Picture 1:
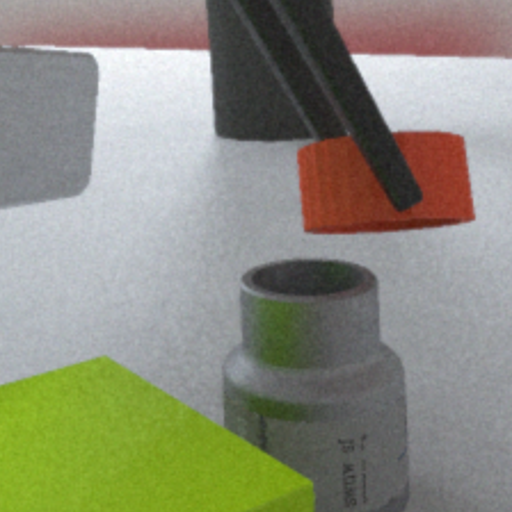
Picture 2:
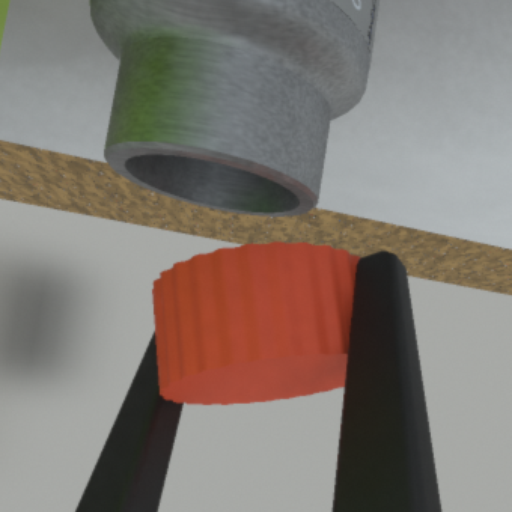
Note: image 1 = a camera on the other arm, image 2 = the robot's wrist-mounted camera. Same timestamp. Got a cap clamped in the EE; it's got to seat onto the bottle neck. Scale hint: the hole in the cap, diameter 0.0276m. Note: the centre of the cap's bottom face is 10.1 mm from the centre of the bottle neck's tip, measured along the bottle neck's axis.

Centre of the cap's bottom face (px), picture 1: [388, 226]
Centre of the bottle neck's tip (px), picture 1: [307, 277]
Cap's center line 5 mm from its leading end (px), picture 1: [385, 200]
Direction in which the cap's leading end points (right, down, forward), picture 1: [0.05, 0.95, -0.30]
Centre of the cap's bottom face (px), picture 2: [265, 284]
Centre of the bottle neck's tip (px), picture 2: [215, 187]
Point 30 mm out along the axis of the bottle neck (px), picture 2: [178, 411]
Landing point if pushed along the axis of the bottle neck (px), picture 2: [275, 222]
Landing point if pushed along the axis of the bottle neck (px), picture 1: [390, 277]
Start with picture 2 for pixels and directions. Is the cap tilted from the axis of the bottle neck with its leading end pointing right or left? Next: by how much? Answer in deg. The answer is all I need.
Left, 14°
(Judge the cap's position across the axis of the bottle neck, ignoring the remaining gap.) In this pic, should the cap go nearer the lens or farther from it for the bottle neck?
Nearer
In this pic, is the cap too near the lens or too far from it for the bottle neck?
Too far
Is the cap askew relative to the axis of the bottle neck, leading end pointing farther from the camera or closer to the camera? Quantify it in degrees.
Farther, 14°
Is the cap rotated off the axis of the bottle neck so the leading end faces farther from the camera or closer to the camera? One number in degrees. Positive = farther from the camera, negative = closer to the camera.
14
